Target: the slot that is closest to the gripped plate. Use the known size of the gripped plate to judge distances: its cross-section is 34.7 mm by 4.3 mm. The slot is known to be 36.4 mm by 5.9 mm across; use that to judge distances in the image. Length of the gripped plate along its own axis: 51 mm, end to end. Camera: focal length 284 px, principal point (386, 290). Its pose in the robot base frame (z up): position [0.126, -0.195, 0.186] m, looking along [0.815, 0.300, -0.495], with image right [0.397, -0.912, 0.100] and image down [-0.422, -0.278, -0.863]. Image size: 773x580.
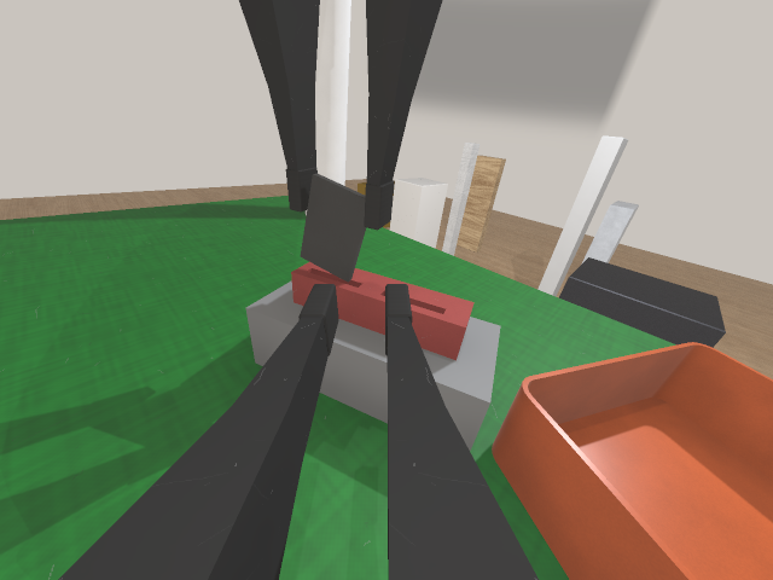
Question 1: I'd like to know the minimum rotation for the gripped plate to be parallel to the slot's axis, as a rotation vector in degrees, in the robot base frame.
[-13, 0, 0]

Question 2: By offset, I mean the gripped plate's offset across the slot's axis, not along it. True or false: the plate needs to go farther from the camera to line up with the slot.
False

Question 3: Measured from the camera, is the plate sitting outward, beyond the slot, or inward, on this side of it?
Outward

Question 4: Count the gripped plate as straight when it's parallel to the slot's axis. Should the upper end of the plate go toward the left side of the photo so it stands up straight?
Yes

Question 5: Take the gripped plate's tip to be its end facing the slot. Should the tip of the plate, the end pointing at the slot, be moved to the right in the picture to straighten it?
Yes

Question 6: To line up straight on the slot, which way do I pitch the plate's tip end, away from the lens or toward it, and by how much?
Toward the lens, 7.0°

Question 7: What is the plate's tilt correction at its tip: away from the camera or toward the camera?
The tip needs 7.0° toward the camera.

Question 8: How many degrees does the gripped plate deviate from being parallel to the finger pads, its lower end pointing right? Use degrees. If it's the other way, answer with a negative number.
-12.6

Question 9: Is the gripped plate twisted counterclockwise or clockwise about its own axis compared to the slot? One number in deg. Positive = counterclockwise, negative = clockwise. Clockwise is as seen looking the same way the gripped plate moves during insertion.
0.3

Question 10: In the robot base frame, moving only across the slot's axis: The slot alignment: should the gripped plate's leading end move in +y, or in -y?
-y

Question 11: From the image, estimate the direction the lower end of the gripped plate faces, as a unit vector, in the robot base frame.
[0.00, 0.22, -0.98]

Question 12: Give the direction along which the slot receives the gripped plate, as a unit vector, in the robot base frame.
[0.00, 0.00, -1.00]
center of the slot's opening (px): (333, 277)
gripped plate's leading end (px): (325, 268)
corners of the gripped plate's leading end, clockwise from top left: (300, 257), (304, 254), (351, 279), (348, 282)
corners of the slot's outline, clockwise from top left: (305, 271), (311, 268), (362, 283), (358, 287)
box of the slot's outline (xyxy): [305, 268, 362, 287]
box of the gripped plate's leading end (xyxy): [300, 254, 351, 282]
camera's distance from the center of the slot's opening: 17.5 cm
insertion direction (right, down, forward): [-0.10, 0.86, 0.49]
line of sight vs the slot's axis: 62.2 degrees
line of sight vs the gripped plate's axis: 57.3 degrees
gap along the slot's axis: 3.9 mm
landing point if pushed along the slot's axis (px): (325, 274)
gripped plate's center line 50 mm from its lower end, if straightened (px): (325, 181)
